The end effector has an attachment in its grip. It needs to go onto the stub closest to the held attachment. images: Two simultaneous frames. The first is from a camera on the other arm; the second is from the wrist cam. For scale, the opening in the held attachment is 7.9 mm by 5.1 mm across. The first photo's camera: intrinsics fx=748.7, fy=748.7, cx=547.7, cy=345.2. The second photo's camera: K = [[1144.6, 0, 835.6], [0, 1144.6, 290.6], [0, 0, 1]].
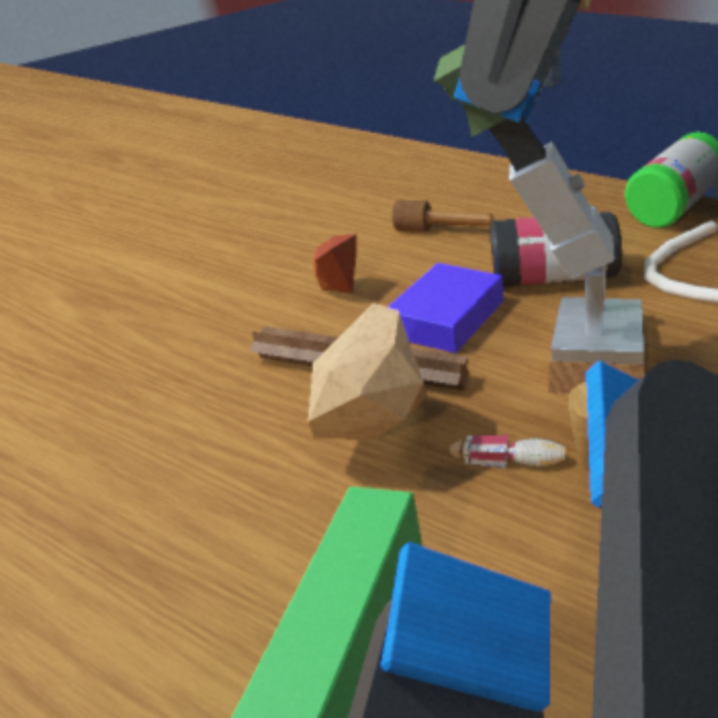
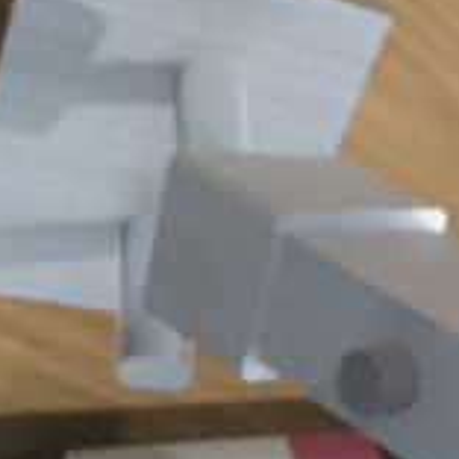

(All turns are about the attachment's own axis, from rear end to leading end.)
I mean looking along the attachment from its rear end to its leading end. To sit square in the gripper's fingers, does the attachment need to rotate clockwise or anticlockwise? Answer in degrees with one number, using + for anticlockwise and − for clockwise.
14
